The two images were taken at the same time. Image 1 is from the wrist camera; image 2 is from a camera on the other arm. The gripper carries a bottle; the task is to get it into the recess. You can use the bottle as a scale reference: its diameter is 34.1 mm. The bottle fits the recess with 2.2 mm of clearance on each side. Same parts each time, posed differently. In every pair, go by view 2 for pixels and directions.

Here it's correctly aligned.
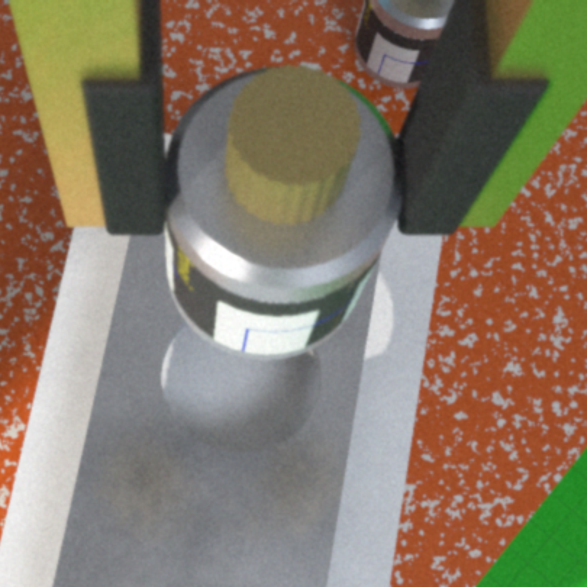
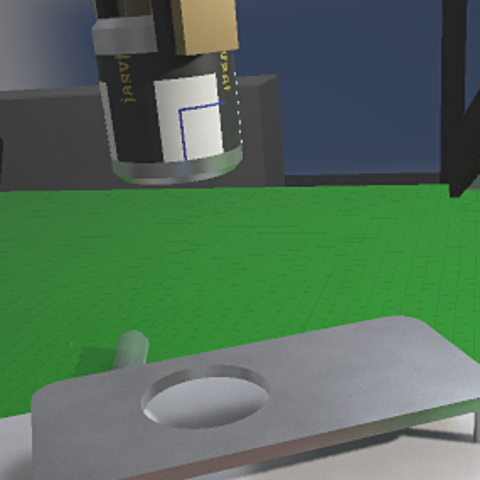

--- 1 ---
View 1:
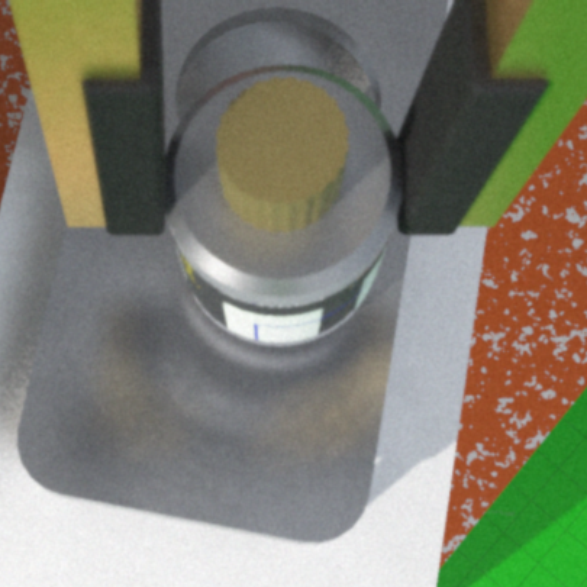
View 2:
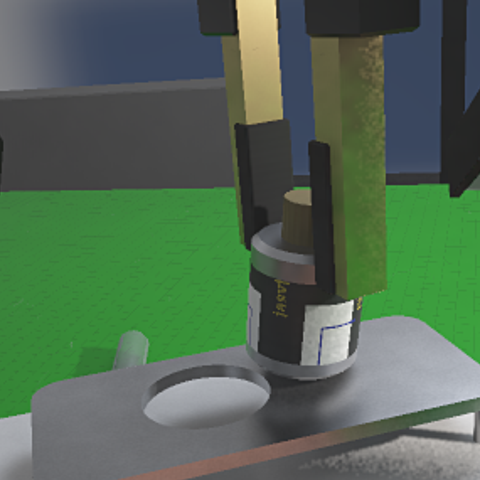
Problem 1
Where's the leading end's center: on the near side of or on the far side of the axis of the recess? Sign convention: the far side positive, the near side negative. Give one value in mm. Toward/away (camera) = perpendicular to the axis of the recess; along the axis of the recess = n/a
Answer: 13.0
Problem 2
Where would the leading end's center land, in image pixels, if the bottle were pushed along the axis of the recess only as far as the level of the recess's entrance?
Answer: [301, 365]
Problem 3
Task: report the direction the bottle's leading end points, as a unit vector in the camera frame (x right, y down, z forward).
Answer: [-0.05, 0.91, 0.41]

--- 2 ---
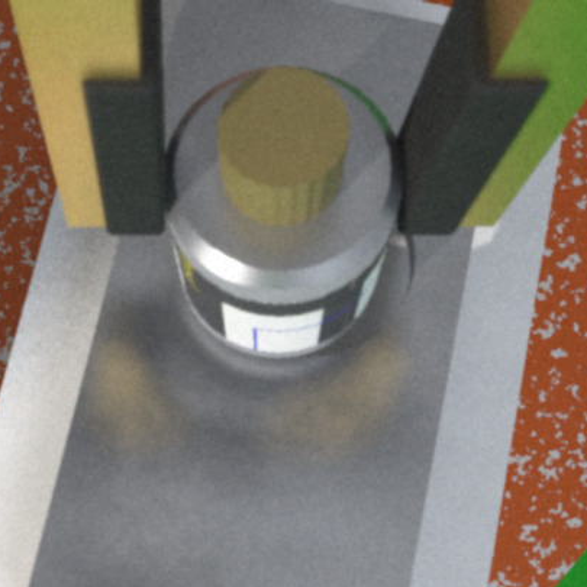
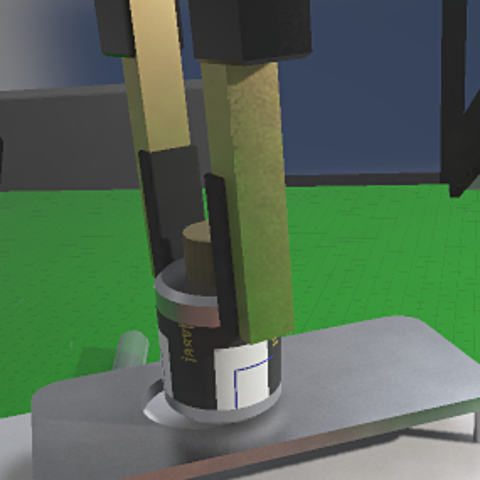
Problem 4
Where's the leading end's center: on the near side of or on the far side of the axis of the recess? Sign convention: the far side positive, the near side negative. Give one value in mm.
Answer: -3.7
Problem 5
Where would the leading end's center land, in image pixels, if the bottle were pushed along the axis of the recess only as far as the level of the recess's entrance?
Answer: [223, 398]
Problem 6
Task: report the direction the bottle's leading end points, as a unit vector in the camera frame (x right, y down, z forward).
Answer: [0.03, 0.90, 0.44]

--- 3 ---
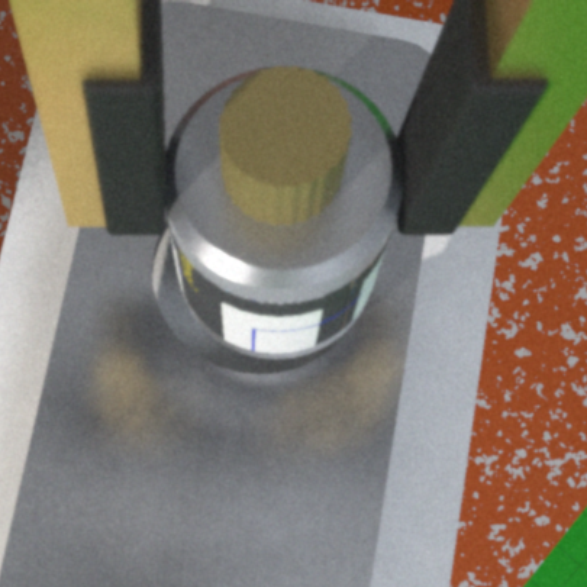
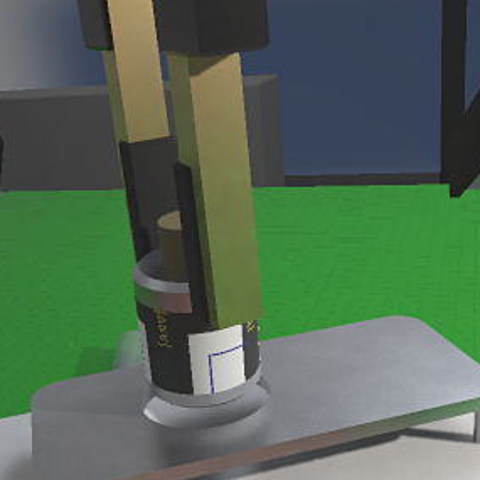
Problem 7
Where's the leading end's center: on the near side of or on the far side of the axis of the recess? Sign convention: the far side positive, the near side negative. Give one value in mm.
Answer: 2.8
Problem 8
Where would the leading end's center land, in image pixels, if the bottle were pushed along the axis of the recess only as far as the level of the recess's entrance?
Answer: [205, 390]
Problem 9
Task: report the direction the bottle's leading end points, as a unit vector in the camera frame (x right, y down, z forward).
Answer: [0.06, 0.90, 0.43]
